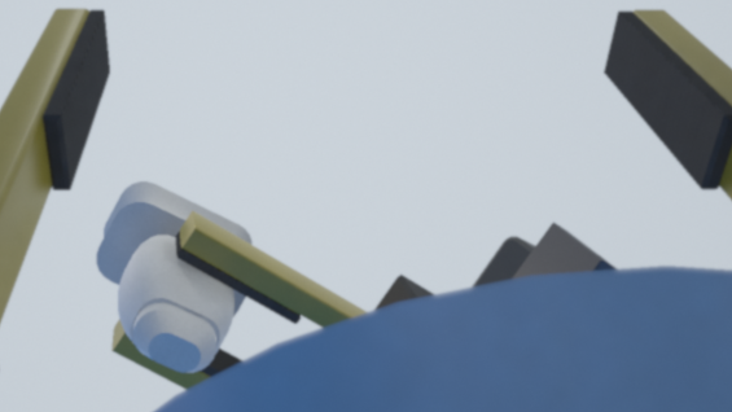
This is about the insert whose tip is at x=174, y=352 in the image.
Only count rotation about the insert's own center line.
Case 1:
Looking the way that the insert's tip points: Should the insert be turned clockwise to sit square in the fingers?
no
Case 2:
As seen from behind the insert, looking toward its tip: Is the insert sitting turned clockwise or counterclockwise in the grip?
clockwise
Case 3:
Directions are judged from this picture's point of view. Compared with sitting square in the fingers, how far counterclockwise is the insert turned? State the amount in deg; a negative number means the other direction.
5
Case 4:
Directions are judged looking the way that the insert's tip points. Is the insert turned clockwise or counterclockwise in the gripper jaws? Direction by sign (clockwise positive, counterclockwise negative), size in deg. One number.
5
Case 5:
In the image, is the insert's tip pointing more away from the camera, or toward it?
toward
